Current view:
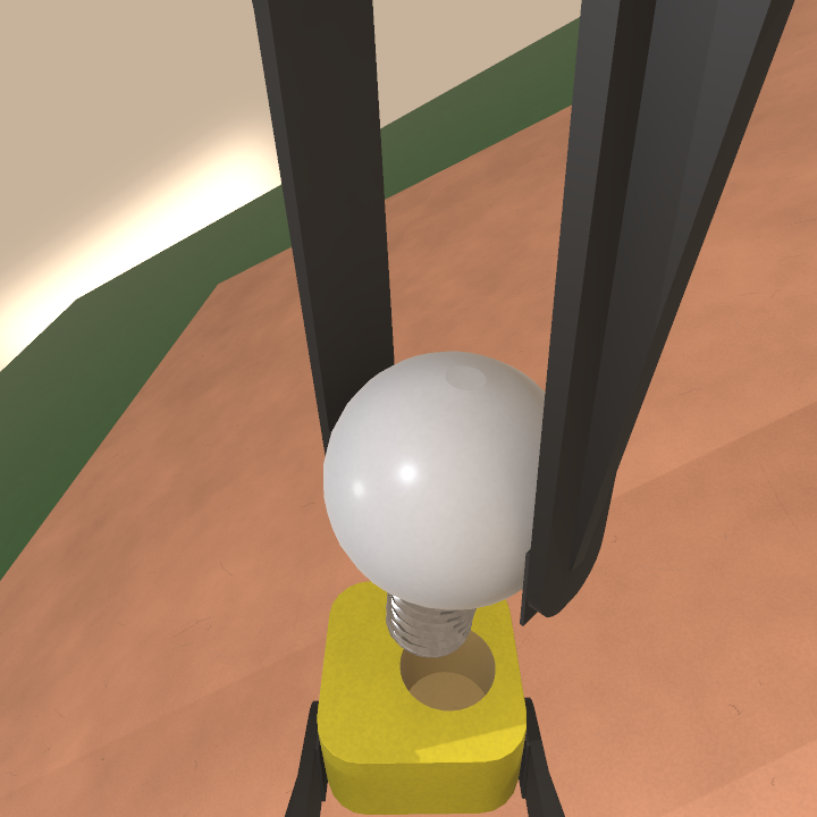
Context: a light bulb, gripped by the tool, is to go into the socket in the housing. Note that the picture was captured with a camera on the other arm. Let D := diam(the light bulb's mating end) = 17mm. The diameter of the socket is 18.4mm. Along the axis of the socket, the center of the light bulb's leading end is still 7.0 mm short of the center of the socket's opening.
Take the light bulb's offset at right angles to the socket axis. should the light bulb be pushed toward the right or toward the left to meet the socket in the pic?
toward the right
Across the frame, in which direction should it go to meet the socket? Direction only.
right
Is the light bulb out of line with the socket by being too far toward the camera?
No
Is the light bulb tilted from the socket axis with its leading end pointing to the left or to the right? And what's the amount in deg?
5 degrees left
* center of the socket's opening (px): x=447, y=664
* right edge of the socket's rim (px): x=495, y=666
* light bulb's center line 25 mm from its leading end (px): x=441, y=537
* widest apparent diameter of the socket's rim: 96 px
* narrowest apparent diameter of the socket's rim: 86 px
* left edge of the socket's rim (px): x=400, y=663
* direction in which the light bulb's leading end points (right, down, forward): [-0.06, 0.77, 0.64]
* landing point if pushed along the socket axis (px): x=428, y=641
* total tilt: 7 degrees
